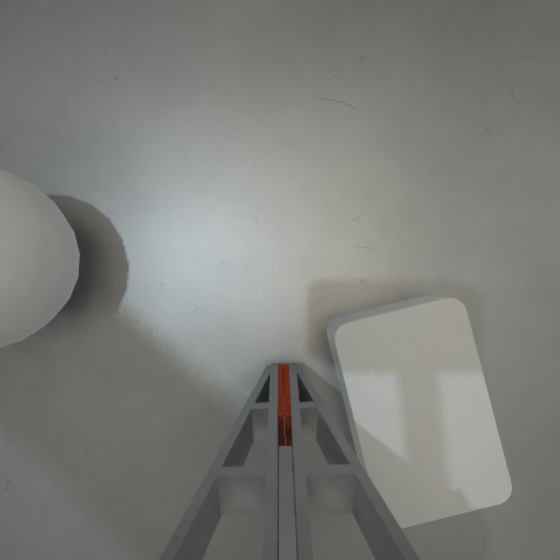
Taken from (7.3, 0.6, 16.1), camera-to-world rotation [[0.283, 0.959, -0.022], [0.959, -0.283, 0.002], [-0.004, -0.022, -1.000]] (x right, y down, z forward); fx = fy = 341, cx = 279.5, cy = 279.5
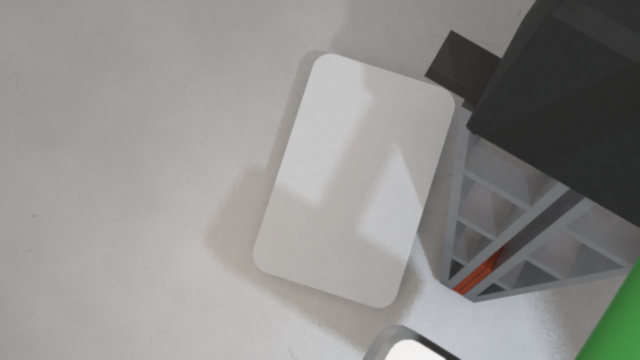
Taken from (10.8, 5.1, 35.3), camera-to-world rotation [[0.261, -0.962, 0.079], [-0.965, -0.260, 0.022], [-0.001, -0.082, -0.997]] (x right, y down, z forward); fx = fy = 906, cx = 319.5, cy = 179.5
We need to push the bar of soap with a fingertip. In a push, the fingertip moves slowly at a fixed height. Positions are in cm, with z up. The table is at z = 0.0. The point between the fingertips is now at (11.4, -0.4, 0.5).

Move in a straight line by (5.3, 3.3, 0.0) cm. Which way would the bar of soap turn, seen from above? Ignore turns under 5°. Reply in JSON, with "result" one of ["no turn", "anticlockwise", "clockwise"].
{"result": "anticlockwise"}
